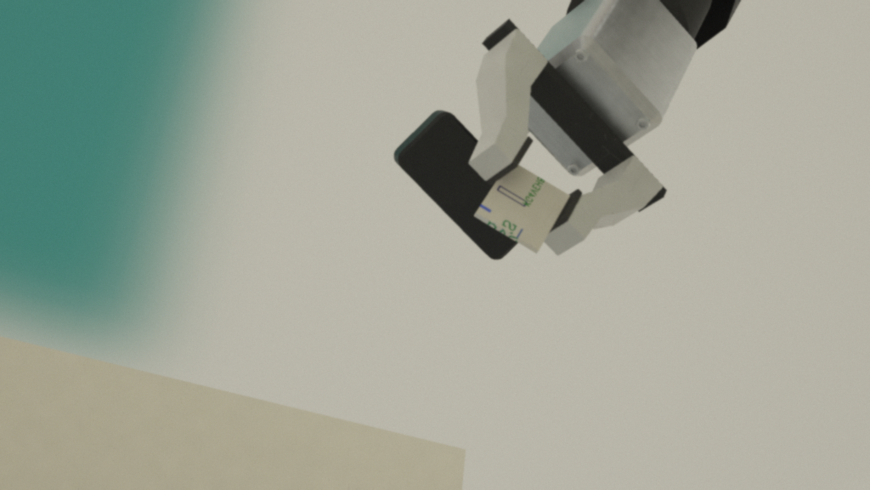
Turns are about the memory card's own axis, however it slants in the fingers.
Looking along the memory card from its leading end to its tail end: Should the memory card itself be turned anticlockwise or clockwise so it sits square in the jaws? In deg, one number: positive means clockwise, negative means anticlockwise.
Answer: +20
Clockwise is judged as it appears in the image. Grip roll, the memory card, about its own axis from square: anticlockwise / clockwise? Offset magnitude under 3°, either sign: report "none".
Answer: anticlockwise
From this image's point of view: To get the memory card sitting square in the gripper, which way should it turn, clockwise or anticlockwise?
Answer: clockwise
